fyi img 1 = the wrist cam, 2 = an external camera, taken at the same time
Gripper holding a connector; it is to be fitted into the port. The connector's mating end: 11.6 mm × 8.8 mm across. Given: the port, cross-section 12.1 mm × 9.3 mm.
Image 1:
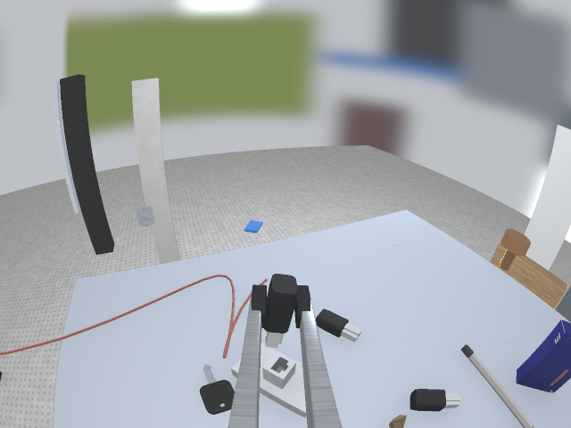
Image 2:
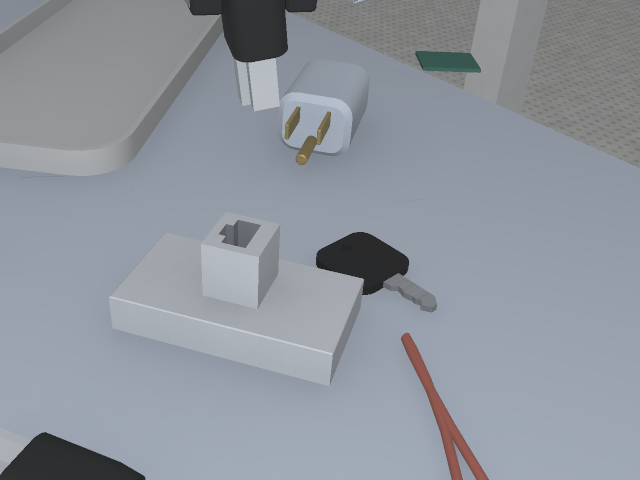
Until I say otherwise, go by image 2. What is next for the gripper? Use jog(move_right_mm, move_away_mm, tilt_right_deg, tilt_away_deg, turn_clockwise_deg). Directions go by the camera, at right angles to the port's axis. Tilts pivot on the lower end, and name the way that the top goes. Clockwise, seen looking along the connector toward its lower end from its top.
jog(-4.7, -5.6, 6, 9, 34)
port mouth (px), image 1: [279, 364]
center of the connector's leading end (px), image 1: [271, 340]
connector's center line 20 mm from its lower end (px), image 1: [277, 315]
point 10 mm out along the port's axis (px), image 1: [280, 357]
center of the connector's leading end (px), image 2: [261, 97]
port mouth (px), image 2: [241, 233]
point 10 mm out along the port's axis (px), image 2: [241, 202]
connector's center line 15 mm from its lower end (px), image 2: [255, 44]
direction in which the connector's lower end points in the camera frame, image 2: [0.04, 0.72, 0.69]
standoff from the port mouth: 3.81 cm
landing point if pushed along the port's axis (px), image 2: [258, 222]
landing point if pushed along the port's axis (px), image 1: [271, 370]
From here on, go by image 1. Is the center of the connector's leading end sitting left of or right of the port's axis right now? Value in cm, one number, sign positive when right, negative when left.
-0.57
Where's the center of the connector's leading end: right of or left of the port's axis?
left
